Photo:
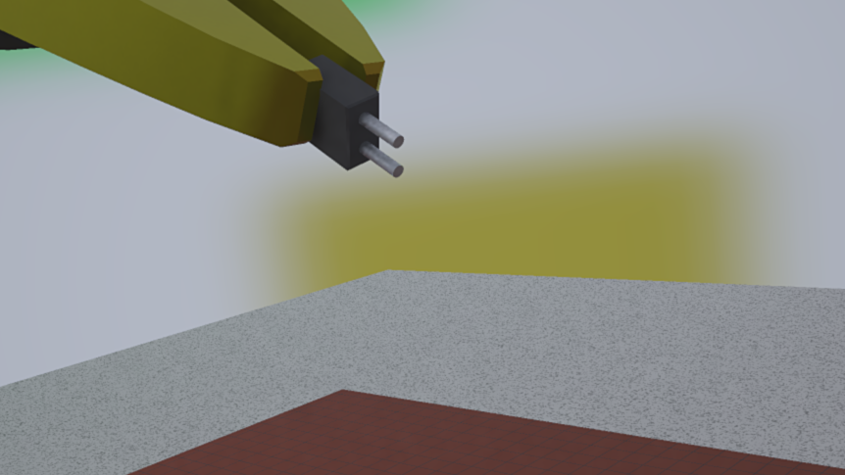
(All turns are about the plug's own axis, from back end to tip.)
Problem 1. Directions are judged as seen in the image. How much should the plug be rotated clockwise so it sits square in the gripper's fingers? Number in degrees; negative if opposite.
16
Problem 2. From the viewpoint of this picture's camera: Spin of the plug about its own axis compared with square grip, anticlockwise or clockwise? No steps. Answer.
Anticlockwise
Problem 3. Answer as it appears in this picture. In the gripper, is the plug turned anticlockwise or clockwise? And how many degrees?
16° anticlockwise
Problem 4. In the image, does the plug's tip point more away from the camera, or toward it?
Toward
